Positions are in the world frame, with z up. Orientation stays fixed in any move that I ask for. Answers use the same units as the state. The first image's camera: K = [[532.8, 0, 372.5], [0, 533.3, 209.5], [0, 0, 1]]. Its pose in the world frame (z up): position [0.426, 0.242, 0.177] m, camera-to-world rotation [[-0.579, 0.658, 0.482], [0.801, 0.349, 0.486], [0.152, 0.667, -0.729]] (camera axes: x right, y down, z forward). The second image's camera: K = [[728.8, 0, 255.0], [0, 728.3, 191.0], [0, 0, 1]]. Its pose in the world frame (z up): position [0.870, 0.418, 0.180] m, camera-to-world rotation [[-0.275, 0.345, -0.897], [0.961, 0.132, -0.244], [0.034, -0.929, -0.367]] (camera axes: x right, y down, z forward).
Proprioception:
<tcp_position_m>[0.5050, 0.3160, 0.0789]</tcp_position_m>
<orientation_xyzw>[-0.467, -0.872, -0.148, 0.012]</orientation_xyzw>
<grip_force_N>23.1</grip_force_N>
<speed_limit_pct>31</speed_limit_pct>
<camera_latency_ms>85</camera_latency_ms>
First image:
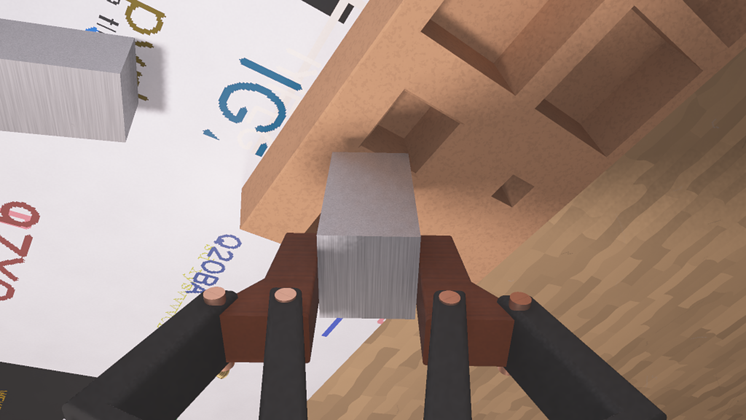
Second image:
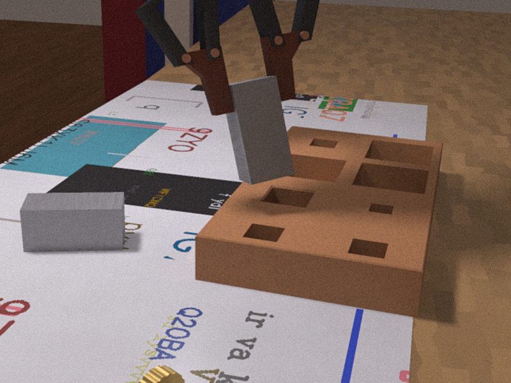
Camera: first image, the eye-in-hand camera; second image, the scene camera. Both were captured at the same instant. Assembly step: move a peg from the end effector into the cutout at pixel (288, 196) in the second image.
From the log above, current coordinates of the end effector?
[0.5050, 0.3160, 0.0789]
